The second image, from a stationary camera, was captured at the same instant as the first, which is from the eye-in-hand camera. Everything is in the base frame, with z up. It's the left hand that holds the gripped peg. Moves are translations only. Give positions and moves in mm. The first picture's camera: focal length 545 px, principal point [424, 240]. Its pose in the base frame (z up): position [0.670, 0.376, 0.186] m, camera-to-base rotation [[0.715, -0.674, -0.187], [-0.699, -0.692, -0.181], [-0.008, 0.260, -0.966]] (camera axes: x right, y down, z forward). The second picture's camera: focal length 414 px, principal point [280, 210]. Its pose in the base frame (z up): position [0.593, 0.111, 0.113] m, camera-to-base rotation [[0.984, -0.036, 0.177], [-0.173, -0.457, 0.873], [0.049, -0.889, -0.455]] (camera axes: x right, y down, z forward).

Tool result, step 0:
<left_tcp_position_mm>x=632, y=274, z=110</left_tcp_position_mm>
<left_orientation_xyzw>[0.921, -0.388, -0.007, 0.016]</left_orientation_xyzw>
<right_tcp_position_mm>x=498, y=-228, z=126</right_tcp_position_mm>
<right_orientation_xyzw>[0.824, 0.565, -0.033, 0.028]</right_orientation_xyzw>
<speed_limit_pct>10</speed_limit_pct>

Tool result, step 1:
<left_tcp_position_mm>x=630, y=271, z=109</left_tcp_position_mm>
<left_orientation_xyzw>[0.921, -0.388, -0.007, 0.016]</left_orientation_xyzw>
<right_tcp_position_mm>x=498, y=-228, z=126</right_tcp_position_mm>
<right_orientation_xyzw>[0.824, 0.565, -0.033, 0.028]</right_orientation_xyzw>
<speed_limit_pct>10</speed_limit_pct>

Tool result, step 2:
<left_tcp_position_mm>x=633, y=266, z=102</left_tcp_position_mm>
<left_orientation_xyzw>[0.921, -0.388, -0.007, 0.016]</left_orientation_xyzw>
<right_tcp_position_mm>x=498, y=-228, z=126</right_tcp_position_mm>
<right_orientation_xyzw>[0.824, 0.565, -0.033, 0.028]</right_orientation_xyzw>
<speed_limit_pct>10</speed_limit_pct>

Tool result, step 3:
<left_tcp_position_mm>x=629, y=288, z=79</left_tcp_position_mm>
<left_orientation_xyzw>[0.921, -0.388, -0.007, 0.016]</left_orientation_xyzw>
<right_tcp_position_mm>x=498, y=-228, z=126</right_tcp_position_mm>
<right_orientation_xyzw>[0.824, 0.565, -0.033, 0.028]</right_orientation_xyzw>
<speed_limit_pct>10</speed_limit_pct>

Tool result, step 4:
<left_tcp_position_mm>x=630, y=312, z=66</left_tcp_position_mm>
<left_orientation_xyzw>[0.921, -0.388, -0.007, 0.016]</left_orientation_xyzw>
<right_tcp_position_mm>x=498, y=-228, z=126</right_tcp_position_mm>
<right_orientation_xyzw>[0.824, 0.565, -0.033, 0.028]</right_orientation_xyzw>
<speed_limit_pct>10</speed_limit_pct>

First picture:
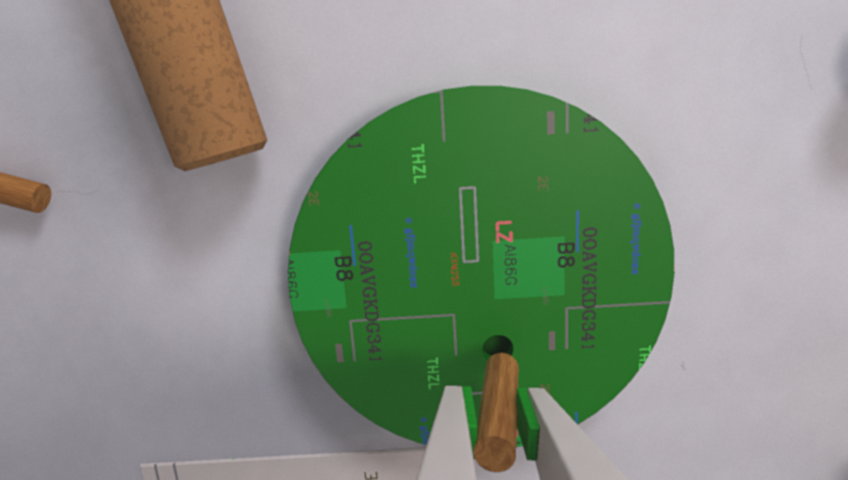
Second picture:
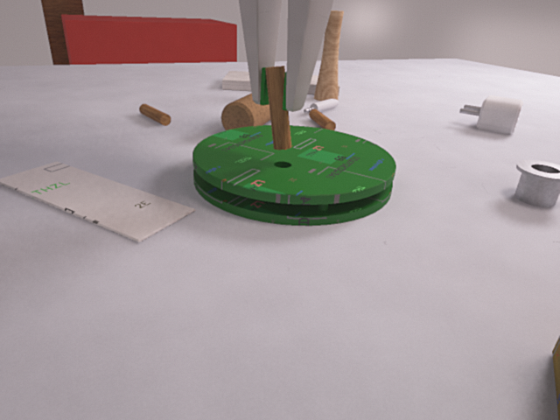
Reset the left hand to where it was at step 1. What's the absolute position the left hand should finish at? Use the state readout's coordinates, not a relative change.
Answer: x=630, y=271, z=109

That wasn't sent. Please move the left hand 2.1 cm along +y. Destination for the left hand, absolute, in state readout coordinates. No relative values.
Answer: x=630, y=333, z=66
